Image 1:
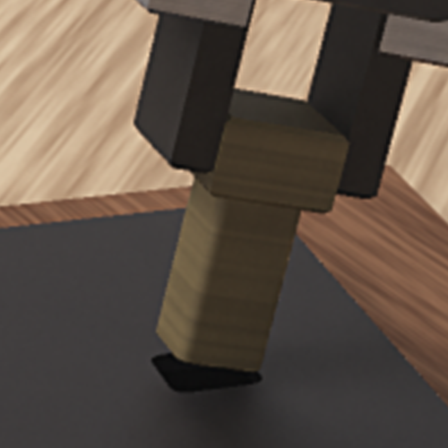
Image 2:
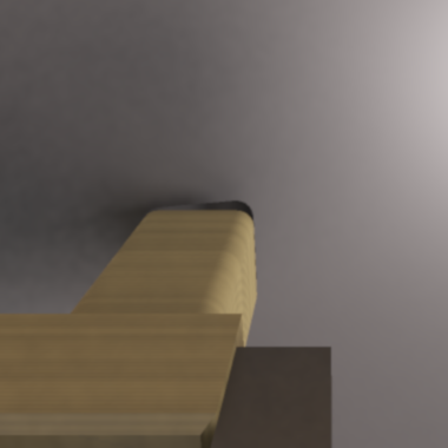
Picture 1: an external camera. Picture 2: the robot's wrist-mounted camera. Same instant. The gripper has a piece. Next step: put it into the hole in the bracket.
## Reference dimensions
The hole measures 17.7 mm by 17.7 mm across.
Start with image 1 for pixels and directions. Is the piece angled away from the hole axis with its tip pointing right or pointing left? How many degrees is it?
left, 14°
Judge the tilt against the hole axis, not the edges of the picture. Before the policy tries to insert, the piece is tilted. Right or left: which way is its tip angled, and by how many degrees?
Left, 14 degrees
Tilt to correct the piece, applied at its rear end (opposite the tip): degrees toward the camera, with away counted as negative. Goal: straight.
7°
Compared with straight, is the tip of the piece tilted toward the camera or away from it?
The tip is tilted 7° toward the camera.
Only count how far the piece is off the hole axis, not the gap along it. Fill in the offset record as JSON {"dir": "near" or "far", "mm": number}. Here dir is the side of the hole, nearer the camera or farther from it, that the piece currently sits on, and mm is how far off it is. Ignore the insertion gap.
{"dir": "near", "mm": 1.0}
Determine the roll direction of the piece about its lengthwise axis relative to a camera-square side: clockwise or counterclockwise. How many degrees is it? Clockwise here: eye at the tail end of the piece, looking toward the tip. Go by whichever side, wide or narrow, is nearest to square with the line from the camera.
counterclockwise, 22°
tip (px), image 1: (207,351)
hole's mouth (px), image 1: (206,369)
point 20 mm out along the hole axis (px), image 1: (206,269)
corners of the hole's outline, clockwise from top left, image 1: (146,356), (237,344), (266,382), (174,394)
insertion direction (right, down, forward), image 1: [-0.04, 0.88, 0.47]
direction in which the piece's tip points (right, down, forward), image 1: [-0.27, 0.90, 0.34]
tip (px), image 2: (201,259)
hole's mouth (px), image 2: (200,255)
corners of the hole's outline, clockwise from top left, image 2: (137,209), (252,198), (257,297), (148,312)
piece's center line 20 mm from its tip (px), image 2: (166,336)
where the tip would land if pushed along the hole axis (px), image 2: (200,249)
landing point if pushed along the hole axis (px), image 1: (207,371)
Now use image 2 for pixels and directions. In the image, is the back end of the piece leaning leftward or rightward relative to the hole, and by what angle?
Leftward, 15°
